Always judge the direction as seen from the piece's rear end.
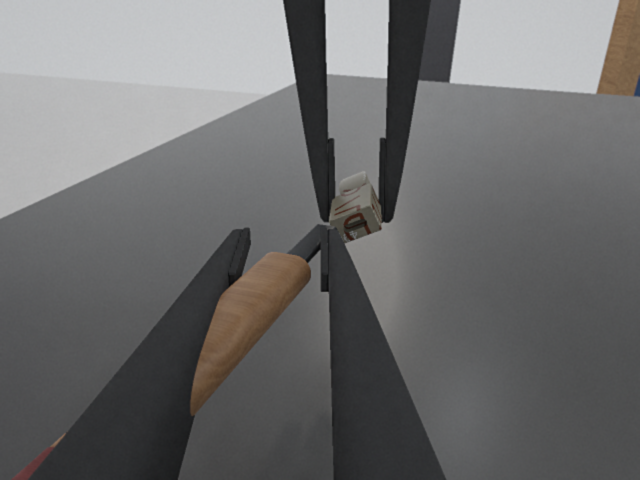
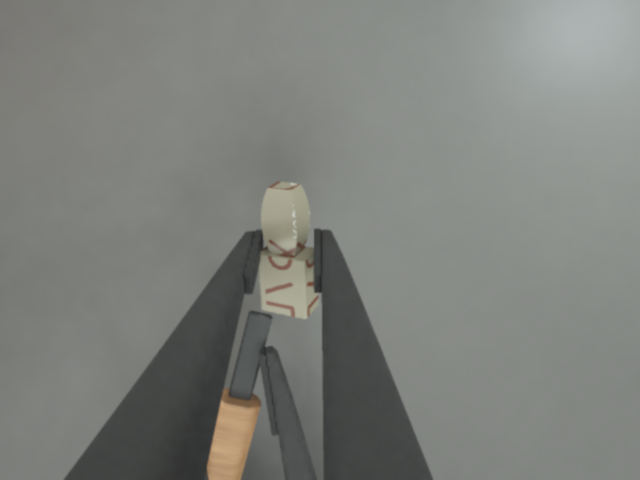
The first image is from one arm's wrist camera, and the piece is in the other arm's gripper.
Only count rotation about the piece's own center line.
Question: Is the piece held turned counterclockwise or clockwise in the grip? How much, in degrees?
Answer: clockwise, 23°
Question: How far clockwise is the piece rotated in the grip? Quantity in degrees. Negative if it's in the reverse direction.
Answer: 23
